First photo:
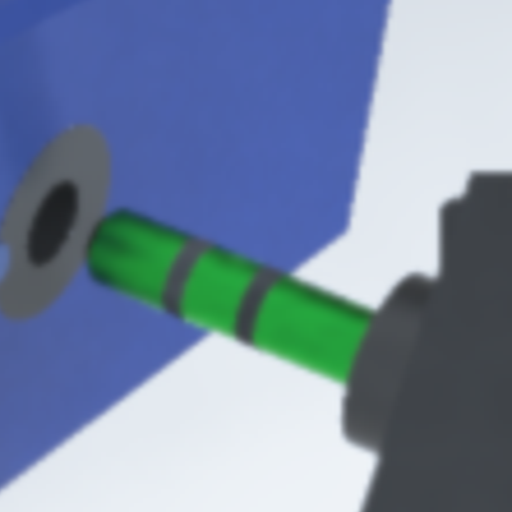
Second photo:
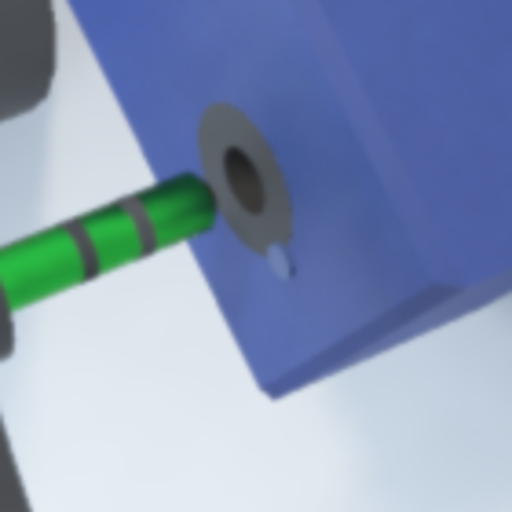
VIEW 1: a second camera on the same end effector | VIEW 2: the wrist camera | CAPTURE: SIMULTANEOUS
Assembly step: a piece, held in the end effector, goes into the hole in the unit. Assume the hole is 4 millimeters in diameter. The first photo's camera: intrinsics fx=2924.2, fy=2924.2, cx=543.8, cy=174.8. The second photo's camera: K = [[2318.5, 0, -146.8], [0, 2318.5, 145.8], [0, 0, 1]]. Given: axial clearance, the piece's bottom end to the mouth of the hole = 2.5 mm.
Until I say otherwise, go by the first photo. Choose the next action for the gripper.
It's lined up and straight, so guide it straight in.

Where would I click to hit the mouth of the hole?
[52, 222]

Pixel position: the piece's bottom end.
[100, 241]

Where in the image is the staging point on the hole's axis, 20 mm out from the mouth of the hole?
[461, 391]

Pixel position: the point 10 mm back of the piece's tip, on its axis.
[302, 324]

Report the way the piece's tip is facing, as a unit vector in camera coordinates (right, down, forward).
[-0.89, -0.34, 0.30]

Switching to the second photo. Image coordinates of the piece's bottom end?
[205, 197]

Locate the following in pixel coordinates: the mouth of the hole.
[244, 180]

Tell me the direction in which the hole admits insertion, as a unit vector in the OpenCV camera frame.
[0.89, -0.34, 0.30]

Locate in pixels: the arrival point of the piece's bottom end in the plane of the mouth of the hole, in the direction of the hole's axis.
[244, 181]

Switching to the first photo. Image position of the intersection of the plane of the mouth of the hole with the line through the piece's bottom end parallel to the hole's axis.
[51, 221]

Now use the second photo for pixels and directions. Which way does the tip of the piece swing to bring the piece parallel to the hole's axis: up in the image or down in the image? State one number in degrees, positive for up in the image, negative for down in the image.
0

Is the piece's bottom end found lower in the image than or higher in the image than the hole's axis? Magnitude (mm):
0 mm
